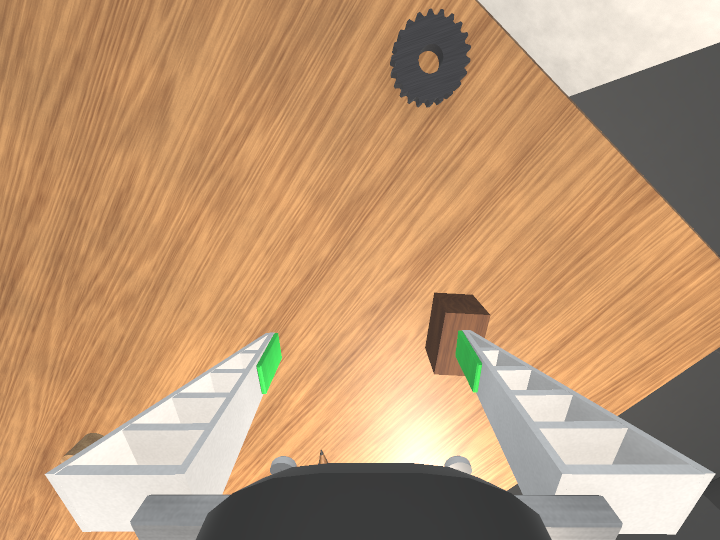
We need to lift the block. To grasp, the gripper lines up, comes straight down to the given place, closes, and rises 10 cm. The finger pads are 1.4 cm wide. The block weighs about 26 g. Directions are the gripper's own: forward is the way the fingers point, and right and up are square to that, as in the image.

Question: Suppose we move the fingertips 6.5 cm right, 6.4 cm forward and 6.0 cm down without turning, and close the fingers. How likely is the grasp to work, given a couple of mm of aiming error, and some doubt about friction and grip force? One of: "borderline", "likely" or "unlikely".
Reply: likely
